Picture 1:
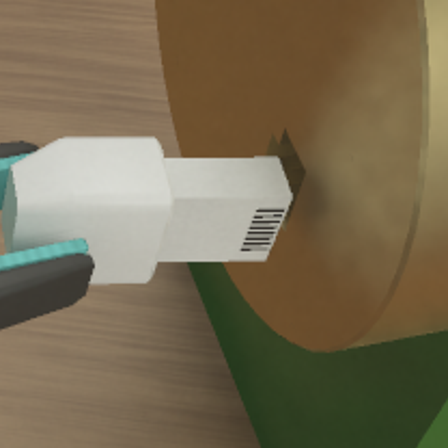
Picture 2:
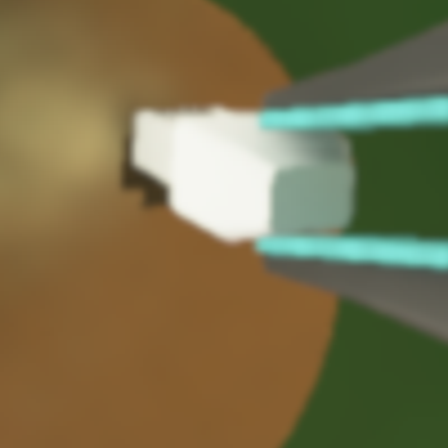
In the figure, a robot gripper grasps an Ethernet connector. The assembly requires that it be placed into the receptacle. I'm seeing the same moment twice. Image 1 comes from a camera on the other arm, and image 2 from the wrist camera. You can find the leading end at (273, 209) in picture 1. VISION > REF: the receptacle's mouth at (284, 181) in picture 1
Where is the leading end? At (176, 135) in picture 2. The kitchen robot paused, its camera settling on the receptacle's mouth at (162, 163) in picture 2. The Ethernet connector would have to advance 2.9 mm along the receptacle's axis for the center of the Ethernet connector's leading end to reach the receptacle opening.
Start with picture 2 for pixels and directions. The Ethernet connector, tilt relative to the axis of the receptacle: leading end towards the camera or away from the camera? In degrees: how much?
away, 4°

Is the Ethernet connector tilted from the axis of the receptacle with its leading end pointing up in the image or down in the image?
up

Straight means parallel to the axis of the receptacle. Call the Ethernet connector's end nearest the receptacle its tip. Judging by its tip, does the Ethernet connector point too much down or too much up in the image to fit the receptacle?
up
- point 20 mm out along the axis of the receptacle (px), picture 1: (129, 208)
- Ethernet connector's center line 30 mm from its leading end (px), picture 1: (33, 212)
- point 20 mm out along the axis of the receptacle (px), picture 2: (251, 179)
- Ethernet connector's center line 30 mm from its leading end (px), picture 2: (296, 192)
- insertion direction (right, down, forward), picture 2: [-0.36, -0.11, 0.93]
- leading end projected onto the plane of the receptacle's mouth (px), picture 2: (164, 133)
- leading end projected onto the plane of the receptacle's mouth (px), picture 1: (295, 205)
